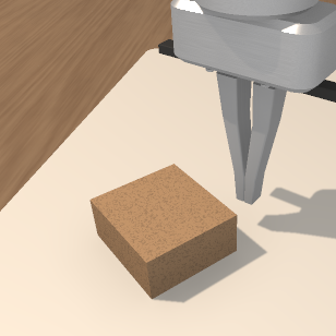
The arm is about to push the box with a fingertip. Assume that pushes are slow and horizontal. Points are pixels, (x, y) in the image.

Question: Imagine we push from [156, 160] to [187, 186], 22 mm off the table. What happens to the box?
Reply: It slides, and turns clockwise by about 20° (seen from above).
